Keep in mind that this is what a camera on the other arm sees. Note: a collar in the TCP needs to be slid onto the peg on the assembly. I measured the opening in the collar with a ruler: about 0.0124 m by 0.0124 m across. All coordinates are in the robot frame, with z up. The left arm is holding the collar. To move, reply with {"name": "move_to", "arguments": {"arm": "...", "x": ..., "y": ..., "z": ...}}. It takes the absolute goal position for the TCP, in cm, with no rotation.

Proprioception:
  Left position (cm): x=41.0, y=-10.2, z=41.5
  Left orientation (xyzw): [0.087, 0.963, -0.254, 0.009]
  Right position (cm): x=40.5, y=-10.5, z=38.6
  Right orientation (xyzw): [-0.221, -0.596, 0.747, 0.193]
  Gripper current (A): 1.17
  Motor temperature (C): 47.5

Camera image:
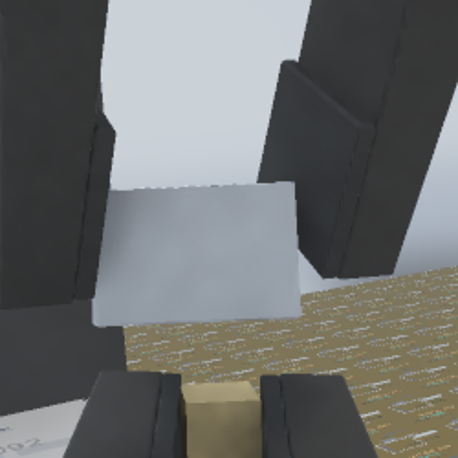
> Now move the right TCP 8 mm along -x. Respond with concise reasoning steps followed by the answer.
Now at x=40.5, y=-10.5, z=38.6
Move by x=-0.8, y=0.0, z=0.0
x: 40.5 - 0.8 = 39.7
y: -10.5 + 0.0 = -10.5
z: 38.6 + 0.0 = 38.6
=> {"name": "move_to", "arguments": {"arm": "right", "x": 39.7, "y": -10.5, "z": 38.6}}
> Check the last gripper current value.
1.17 A
